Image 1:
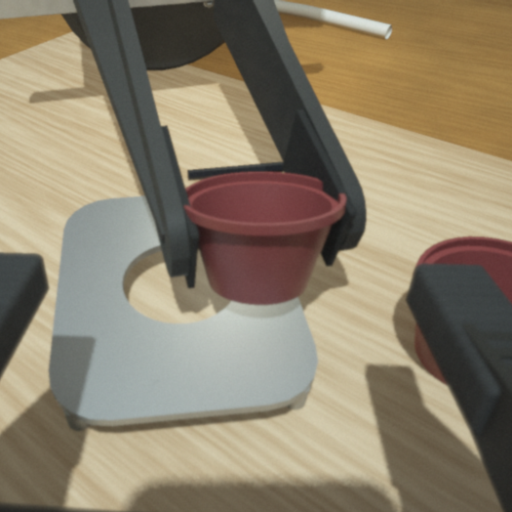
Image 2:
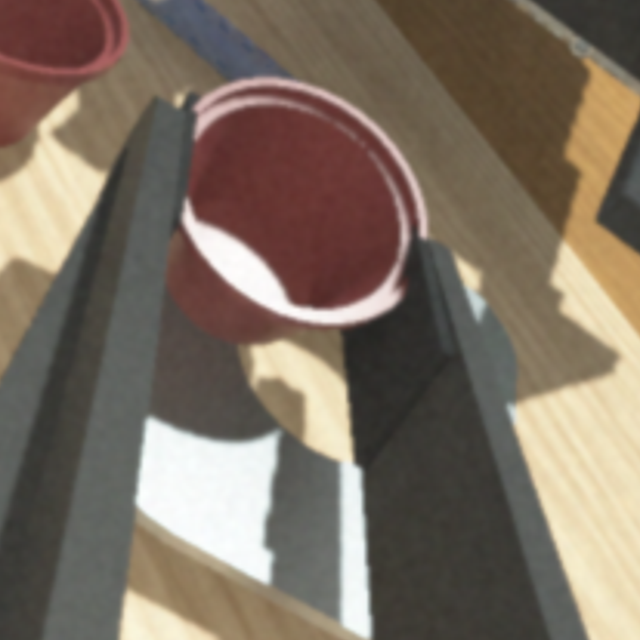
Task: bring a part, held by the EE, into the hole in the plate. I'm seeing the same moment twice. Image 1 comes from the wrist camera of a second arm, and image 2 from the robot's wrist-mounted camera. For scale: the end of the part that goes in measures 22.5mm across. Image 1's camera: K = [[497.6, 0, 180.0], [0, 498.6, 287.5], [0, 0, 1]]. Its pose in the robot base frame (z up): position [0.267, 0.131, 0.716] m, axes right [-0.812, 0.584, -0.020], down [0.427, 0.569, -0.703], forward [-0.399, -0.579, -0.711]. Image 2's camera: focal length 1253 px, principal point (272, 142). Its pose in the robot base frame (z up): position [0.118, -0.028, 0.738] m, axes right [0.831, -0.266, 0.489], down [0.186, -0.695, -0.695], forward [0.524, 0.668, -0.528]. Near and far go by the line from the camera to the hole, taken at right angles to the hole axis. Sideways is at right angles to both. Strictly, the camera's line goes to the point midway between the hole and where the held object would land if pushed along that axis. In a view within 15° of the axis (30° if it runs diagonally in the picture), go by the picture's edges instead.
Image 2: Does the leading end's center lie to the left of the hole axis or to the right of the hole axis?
Left
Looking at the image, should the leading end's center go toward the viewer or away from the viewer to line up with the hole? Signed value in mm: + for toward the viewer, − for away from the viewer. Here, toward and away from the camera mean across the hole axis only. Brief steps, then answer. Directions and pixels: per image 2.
Image 2: leading end at (239, 269), hole at (330, 374)
Image 1: leading end at (257, 280), hole at (180, 279)
Let g be the gap along the axis, d the offset away from image 2's camera, and s the offset to the right in image 2
s ≈ -18.3 mm
In image 2 it looks 2.5 mm out along the axis: 0.78 g + 0.62 d + 0.04 s = 2.5
In image 1 it looks -0.7 mm out along the axis: 0.72 g - 0.69 d + 0.12 s = -0.7
Solving: g = 3.2 mm, d = 1.2 mm
Answer: 1.2
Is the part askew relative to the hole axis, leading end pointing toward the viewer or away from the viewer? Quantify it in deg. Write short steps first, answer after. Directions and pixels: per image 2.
Leading end at (239, 269)
20 mm back along its center line: (302, 196)
If it were straight, that would be at (314, 168)
The difference has a component of 23.9 px toward the viewer
At about 4.31 px/mm, that's 23.9 / 4.31 = 5.5 mm
Its tail end leans asin(5.5 / 20) = 16° that way, so its leading end points away from the viewer
Answer: Away, 16 degrees
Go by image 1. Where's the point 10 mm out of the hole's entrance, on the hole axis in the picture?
(179, 248)
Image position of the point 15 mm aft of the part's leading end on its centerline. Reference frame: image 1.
(259, 219)
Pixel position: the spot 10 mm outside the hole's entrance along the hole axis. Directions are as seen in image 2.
(369, 328)
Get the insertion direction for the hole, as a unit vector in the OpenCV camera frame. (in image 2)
[-0.49, 0.69, 0.53]
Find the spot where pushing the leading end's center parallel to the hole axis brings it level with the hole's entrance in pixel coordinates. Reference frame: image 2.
(227, 284)
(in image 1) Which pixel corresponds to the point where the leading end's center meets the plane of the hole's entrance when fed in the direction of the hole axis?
(256, 290)
